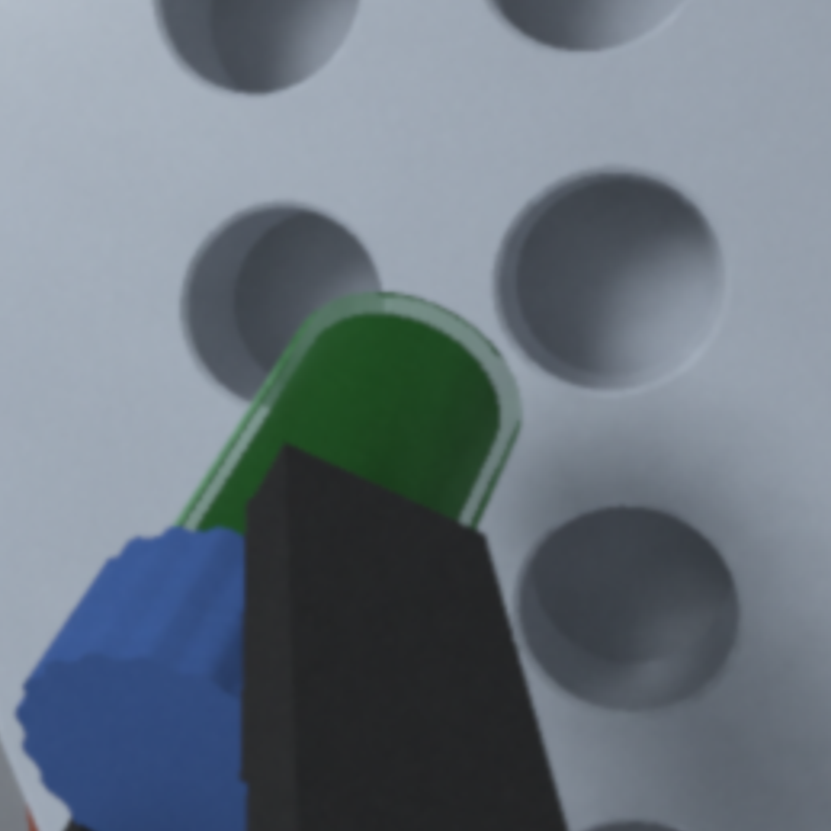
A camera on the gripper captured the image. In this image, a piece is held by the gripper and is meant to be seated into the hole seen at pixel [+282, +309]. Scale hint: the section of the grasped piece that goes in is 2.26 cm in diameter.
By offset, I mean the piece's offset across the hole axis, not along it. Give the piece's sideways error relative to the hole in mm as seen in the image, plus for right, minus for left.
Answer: +19.0 mm
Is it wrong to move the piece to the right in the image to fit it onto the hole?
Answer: Yes
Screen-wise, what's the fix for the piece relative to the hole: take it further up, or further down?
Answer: Take it further up on the screen.
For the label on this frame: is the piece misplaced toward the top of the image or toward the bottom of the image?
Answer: Bottom
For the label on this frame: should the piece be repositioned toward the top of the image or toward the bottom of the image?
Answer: Top
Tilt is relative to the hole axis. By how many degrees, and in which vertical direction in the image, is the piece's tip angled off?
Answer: 32.0° up
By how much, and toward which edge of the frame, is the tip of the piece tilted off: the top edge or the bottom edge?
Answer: 32.0° toward the top edge
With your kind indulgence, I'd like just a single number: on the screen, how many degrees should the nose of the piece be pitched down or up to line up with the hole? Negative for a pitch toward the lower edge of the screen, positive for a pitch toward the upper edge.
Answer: -32.0°
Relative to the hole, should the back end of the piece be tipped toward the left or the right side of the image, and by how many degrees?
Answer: Toward the right side, 10.6 degrees
